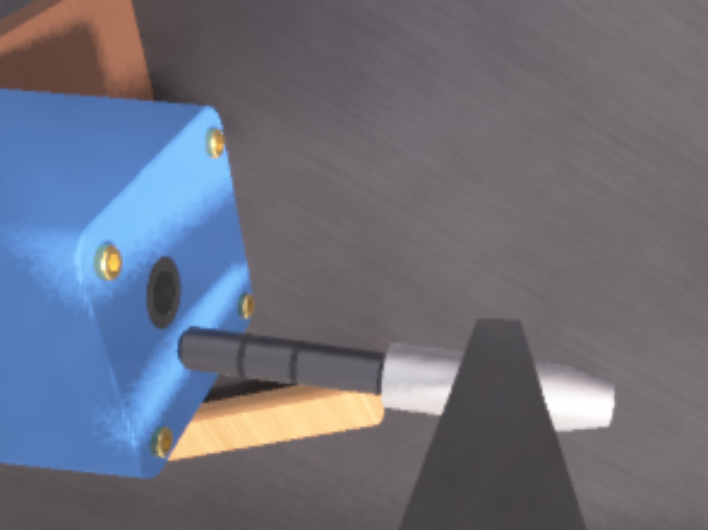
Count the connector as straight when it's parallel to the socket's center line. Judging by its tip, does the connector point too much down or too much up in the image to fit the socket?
up
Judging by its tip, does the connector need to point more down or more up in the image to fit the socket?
down
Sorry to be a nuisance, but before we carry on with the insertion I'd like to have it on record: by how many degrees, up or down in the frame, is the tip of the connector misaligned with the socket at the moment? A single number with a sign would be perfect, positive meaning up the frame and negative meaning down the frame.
+2°
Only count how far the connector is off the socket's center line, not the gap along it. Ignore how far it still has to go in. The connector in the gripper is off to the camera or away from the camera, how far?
To the camera, 5.9 mm.
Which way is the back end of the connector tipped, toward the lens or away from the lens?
Away from the lens
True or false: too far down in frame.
True
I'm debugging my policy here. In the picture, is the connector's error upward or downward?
Downward
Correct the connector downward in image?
No
